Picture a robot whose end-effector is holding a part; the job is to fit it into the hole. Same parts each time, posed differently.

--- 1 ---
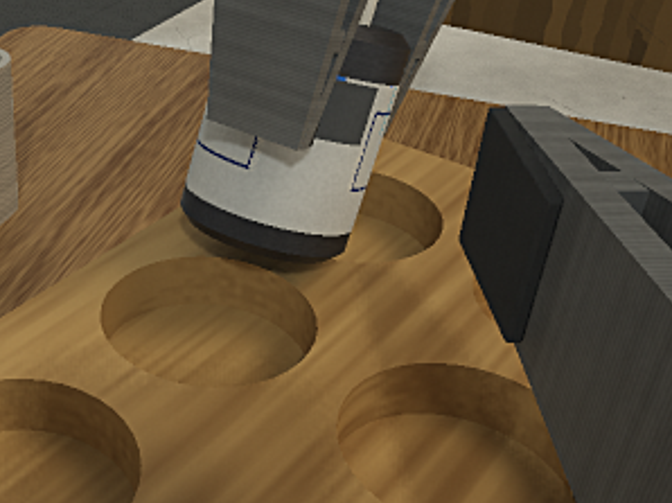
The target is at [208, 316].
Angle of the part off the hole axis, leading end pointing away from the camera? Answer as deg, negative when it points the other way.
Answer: -17
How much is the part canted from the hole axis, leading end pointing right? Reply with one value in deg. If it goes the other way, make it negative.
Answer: -11
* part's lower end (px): [259, 234]
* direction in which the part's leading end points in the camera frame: [-0.24, 0.92, 0.31]

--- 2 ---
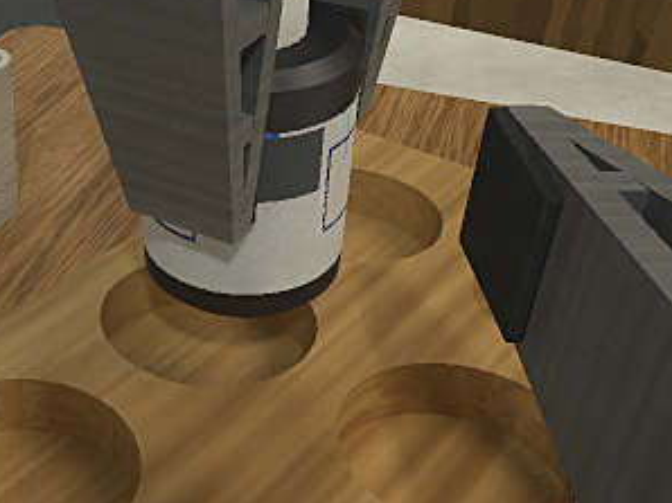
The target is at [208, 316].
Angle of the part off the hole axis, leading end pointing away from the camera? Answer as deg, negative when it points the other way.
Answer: 3
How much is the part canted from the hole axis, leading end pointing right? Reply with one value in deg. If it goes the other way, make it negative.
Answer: 2
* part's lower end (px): [240, 264]
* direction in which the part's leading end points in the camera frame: [0.04, 0.81, 0.59]

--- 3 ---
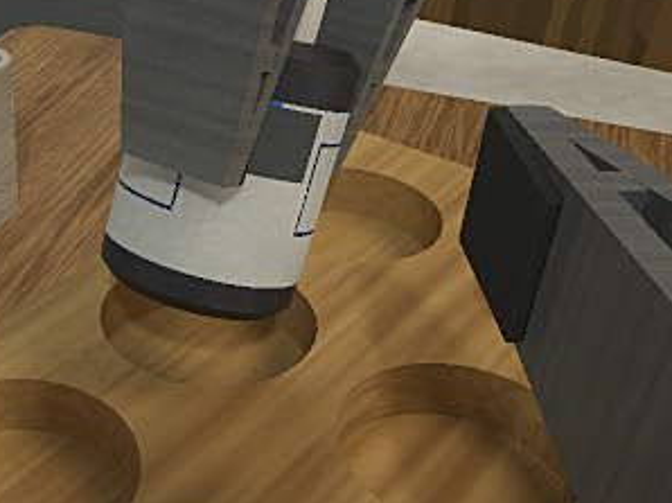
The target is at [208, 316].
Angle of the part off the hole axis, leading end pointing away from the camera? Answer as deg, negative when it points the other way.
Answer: -19
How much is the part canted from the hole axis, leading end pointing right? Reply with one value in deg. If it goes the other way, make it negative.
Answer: -11
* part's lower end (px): [192, 286]
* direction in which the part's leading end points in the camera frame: [-0.23, 0.94, 0.27]

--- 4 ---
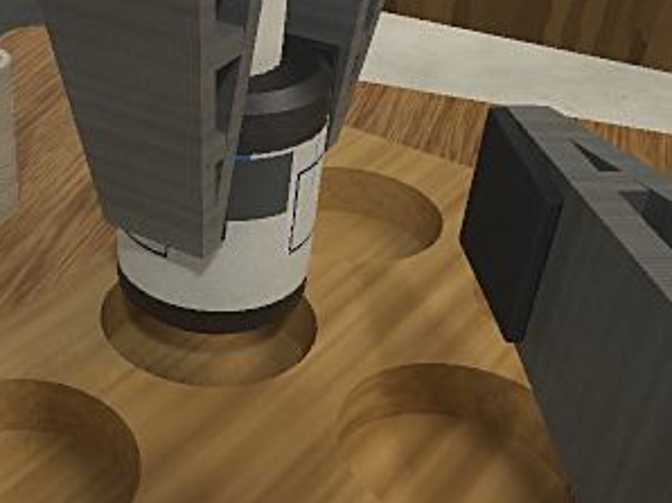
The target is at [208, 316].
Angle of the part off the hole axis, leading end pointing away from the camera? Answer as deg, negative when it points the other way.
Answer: 0
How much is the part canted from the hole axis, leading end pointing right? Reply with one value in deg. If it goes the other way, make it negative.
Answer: 0
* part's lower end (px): [210, 285]
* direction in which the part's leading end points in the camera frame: [-0.01, 0.83, 0.55]

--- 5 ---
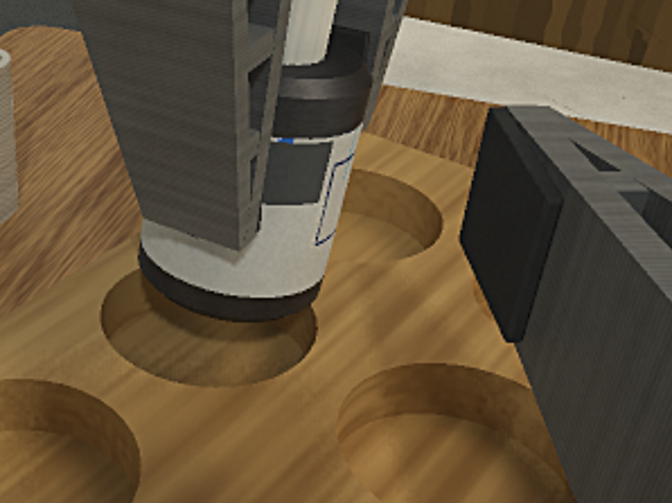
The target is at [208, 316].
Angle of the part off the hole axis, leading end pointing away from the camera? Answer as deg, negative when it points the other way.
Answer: -5
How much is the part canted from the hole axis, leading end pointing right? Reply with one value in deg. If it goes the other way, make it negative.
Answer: -6
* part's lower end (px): [226, 278]
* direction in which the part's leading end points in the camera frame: [-0.12, 0.86, 0.49]

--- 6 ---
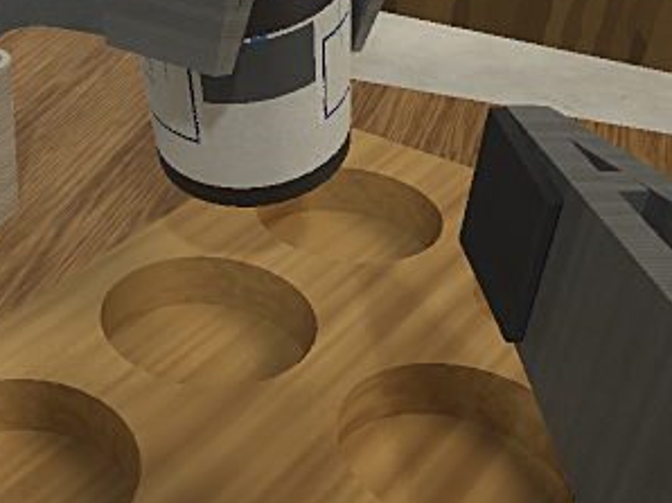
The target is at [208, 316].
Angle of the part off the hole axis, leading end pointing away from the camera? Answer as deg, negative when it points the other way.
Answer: 14
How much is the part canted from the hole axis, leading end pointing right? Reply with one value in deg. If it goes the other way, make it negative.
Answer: 8
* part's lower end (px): [253, 149]
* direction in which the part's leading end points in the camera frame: [0.17, 0.68, 0.71]

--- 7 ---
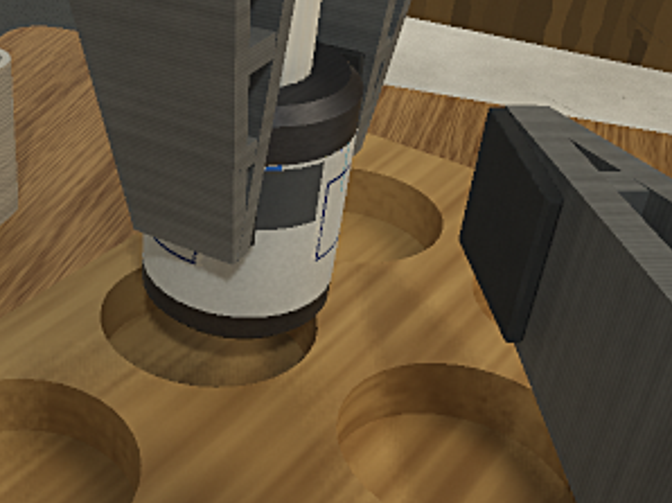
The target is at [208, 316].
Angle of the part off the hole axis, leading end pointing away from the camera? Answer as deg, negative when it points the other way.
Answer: 2
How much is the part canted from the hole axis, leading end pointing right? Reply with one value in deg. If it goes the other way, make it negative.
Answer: -1
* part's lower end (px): [233, 287]
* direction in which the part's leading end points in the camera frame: [-0.02, 0.82, 0.58]

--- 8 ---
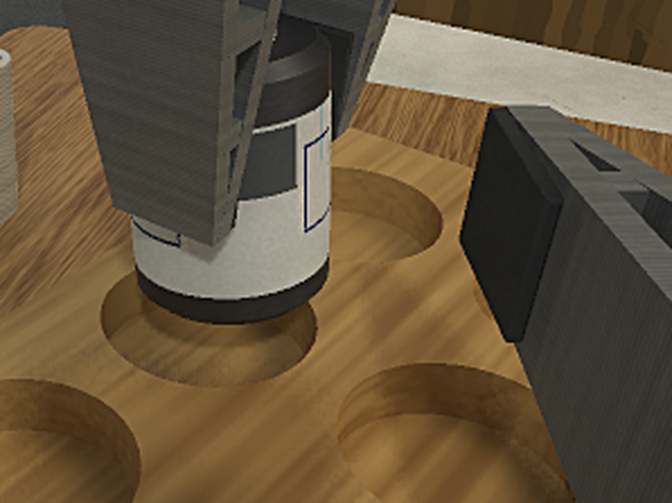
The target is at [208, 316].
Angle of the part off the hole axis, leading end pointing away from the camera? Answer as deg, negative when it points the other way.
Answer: -3
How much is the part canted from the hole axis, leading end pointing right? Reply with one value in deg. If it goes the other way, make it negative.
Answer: 6
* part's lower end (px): [231, 279]
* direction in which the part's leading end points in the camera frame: [0.09, 0.87, 0.49]
